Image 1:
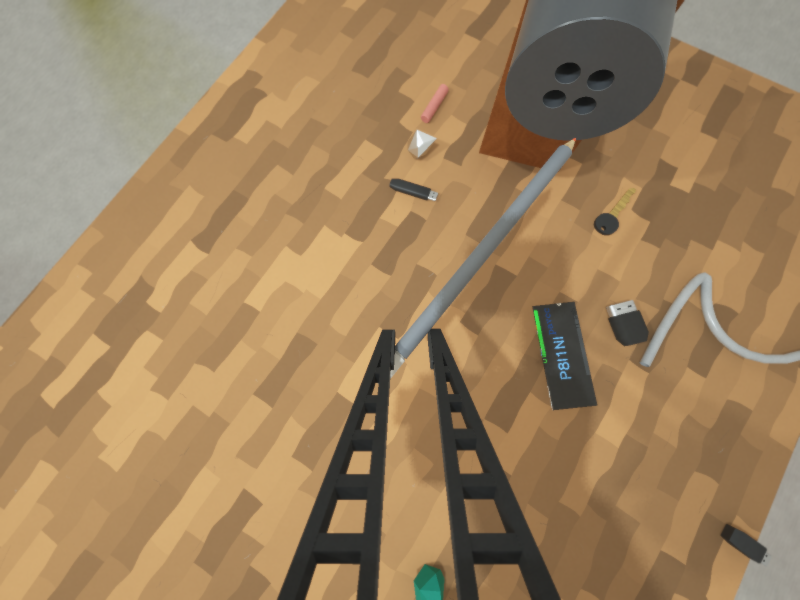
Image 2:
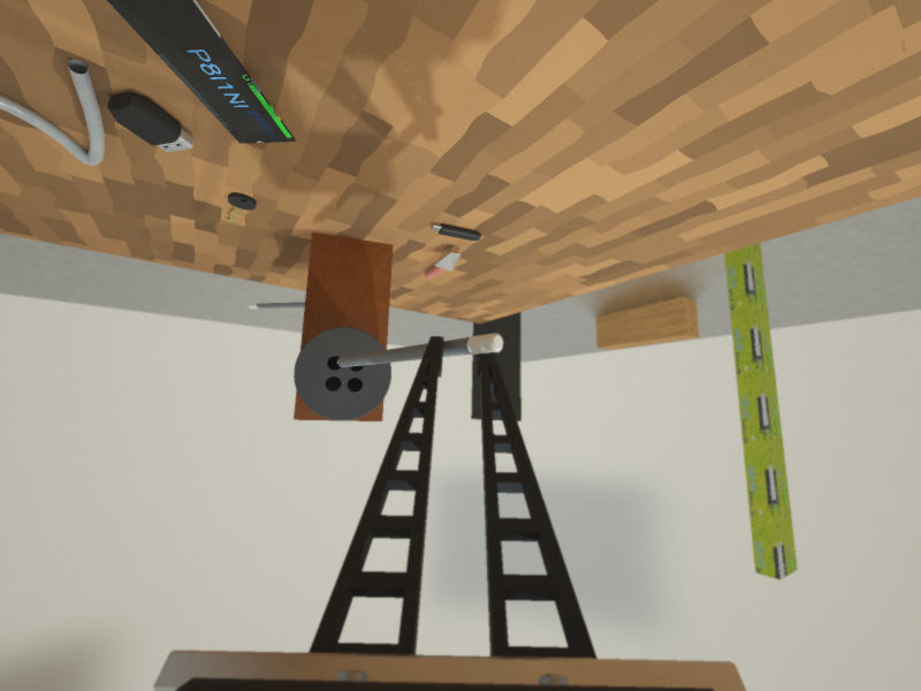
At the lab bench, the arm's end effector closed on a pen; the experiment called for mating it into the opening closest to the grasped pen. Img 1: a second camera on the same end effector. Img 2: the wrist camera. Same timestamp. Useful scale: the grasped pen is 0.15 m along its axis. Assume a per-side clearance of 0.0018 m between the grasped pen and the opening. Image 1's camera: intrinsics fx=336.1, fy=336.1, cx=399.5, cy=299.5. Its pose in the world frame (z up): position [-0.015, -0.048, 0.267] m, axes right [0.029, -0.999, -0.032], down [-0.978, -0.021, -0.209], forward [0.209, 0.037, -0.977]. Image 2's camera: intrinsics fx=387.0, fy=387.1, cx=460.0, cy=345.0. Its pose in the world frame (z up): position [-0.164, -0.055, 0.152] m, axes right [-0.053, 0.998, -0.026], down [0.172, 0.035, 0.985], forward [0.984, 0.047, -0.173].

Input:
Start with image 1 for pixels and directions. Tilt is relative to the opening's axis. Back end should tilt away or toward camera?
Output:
away
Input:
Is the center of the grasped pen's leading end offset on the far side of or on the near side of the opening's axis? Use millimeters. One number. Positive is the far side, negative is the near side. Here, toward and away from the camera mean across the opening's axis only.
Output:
-2.8
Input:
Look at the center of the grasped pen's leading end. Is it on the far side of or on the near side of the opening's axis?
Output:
Near side
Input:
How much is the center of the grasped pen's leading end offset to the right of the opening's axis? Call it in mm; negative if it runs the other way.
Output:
-0.6
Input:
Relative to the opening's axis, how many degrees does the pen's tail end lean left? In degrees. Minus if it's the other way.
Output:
21
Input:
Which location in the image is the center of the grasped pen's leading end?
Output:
(575, 138)
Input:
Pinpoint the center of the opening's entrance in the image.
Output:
(583, 106)
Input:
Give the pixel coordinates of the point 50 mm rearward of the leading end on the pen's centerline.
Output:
(516, 211)
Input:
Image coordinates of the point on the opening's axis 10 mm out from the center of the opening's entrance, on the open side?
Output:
(580, 122)
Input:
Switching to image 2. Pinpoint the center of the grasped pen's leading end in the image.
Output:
(337, 362)
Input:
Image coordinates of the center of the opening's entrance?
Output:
(335, 362)
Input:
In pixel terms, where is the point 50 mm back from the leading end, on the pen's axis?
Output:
(373, 358)
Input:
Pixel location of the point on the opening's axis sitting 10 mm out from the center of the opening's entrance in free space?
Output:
(335, 360)
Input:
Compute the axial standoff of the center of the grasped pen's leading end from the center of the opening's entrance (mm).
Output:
21.9 mm
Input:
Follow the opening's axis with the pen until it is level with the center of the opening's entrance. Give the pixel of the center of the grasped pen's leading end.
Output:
(336, 366)
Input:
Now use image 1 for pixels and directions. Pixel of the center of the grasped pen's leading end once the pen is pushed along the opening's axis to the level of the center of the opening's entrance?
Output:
(583, 101)
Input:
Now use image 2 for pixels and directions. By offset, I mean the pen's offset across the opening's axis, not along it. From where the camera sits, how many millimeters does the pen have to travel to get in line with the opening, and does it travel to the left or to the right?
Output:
1.3 mm, to the left
